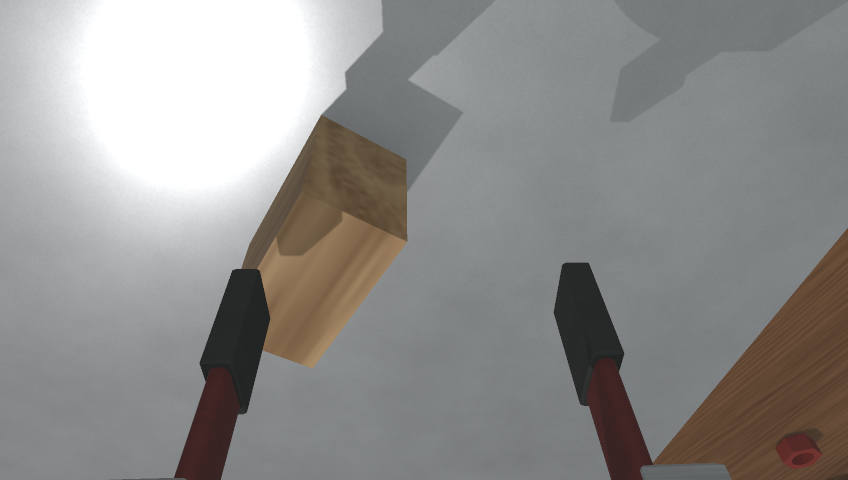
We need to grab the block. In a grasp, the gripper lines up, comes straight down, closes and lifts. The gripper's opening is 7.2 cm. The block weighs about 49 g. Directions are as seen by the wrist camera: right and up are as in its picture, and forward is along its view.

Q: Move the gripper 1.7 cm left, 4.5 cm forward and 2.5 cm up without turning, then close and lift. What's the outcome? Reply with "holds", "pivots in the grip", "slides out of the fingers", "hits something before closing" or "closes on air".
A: holds
